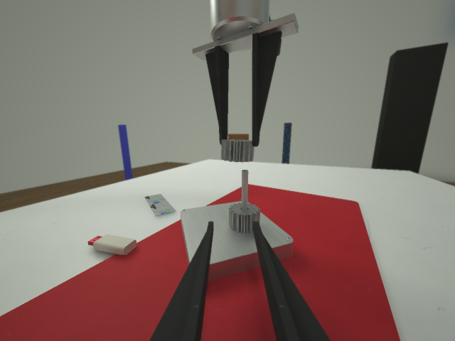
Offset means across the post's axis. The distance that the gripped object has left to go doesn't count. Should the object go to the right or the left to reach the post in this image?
The right
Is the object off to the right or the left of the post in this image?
The left
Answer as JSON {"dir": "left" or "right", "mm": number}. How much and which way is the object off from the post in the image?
{"dir": "left", "mm": 9.1}
